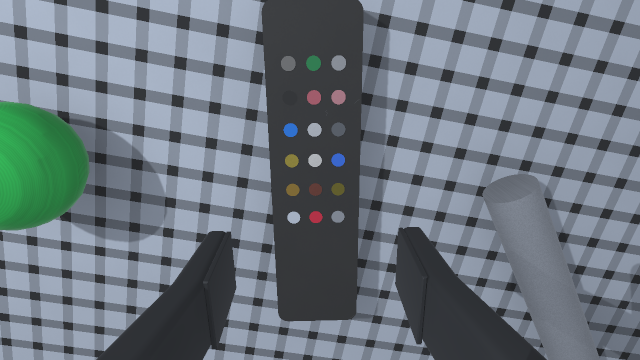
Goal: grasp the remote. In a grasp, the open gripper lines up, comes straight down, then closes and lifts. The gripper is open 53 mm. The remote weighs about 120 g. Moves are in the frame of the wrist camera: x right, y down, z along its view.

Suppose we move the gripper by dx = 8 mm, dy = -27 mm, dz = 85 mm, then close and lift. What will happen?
A finger hits the remote on the way in.

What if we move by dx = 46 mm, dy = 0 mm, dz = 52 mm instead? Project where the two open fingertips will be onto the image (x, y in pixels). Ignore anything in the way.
(358, 236) and (473, 233)

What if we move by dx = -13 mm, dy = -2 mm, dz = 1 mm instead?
(194, 254) and (356, 250)
